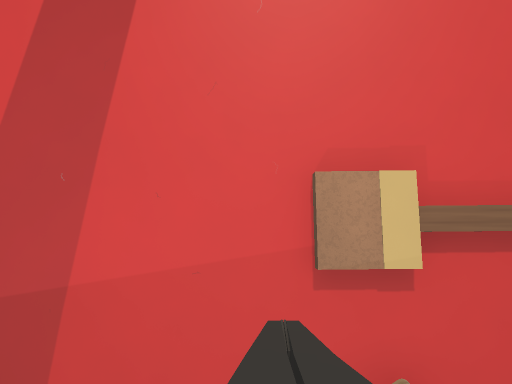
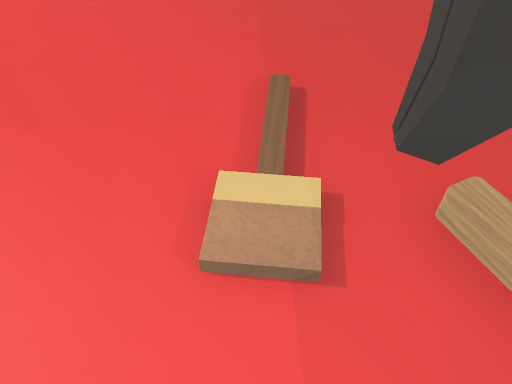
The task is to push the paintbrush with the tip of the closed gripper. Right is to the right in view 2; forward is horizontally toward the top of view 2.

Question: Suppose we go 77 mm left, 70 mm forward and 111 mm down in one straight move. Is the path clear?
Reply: Yes
